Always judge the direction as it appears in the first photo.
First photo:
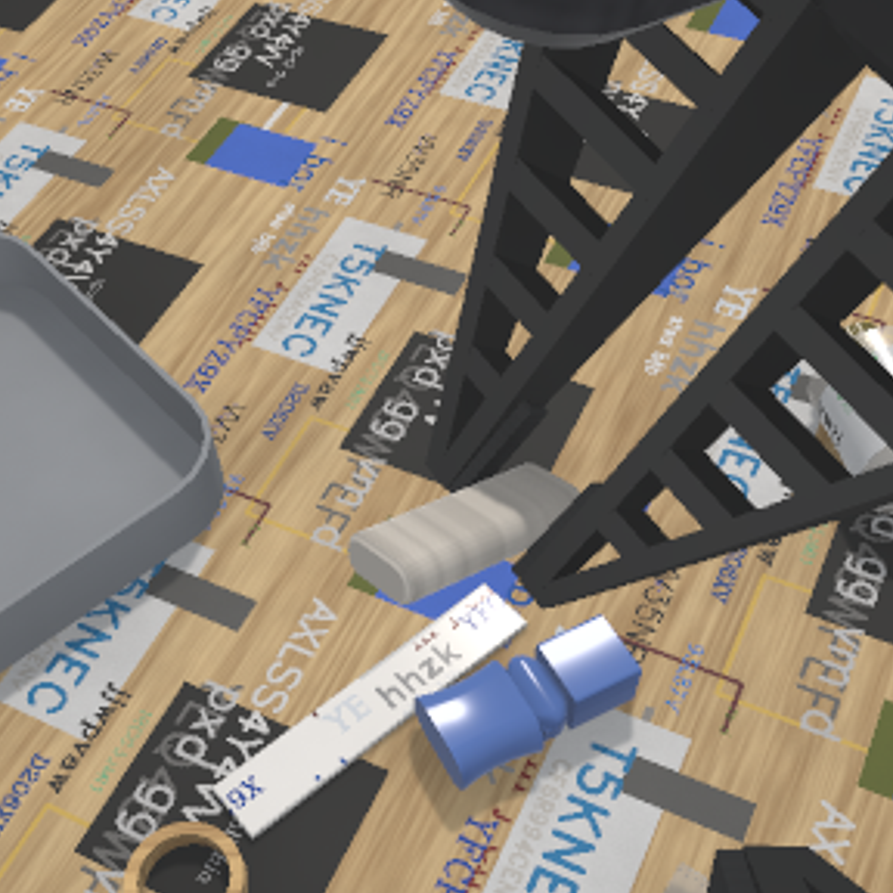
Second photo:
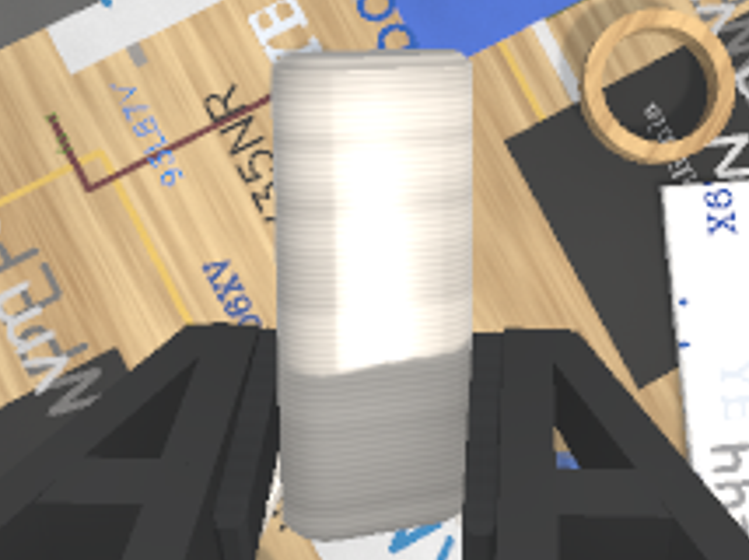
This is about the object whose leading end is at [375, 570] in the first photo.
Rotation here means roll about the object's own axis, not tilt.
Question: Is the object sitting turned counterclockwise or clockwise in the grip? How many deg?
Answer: Counterclockwise, 23°
